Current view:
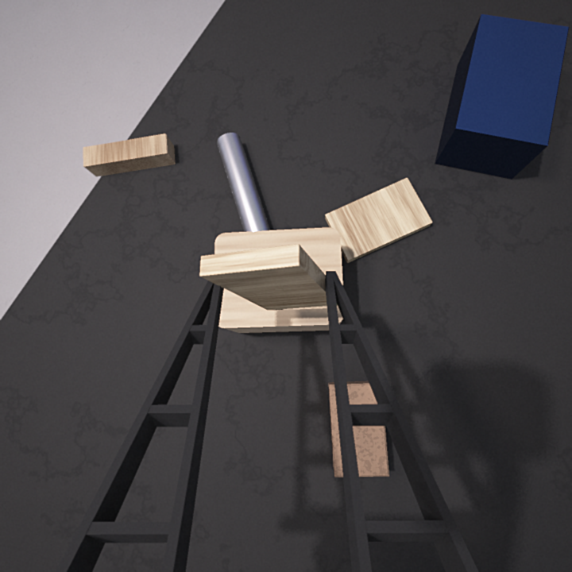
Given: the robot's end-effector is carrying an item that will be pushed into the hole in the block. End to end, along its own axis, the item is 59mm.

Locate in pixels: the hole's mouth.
[299, 302]
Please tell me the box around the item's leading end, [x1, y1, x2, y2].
[267, 290, 339, 310]
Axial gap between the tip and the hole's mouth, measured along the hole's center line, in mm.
Can't tell exactly when looking along the axis: probably 21 to 42 mm. A side view would help.
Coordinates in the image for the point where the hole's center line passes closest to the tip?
[296, 292]
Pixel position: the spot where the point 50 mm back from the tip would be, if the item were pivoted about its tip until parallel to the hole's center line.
[294, 277]
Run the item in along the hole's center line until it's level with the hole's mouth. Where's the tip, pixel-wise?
[304, 308]
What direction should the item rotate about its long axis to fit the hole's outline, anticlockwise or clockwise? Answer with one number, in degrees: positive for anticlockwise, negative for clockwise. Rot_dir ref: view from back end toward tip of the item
1
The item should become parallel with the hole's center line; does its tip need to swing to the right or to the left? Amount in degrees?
Left, 14°
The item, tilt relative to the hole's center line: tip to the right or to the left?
Right
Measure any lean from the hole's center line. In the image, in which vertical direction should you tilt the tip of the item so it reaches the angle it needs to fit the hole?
Up
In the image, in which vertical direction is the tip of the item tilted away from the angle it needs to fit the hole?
Down
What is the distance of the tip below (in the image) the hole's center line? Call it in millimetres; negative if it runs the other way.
3.6
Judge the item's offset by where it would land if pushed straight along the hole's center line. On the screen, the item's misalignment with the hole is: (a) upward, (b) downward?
(b) downward
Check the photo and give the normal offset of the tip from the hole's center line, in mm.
4.3 mm
